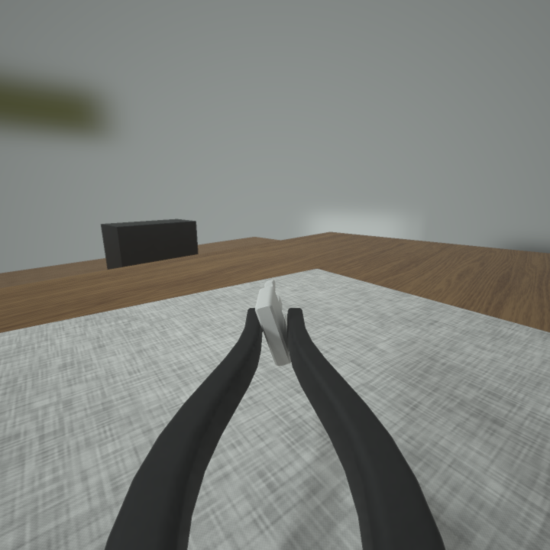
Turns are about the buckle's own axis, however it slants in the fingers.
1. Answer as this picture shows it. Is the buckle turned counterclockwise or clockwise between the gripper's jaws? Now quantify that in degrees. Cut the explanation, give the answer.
counterclockwise, 18°

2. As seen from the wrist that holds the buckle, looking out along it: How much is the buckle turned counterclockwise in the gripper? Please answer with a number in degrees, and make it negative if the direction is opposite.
18

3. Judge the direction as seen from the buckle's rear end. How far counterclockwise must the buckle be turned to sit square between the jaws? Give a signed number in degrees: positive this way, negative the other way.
-18
